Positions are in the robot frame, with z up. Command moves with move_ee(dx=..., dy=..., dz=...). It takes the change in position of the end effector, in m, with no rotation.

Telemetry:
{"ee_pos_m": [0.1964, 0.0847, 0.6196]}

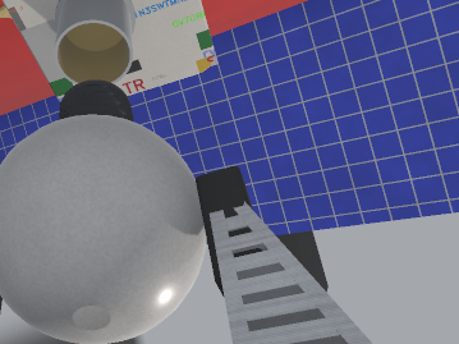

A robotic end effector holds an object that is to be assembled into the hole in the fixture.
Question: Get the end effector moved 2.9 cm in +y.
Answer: move_ee(dx=0.0000, dy=0.0290, dz=0.0000)
